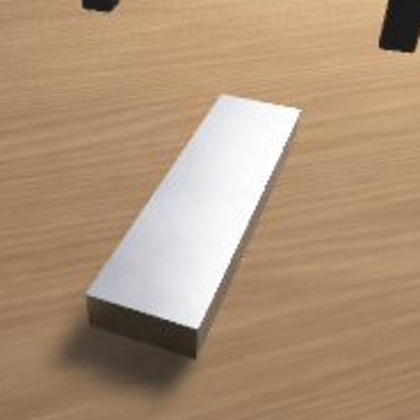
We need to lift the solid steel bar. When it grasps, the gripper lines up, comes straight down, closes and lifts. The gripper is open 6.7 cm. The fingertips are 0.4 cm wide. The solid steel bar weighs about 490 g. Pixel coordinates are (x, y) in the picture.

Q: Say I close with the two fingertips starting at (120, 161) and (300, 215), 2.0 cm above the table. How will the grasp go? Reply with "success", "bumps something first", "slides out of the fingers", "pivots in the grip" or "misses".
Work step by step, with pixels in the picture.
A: Way in: clear.
Between the pads: nothing. They close 0.6 cm short of it.
Answer: misses
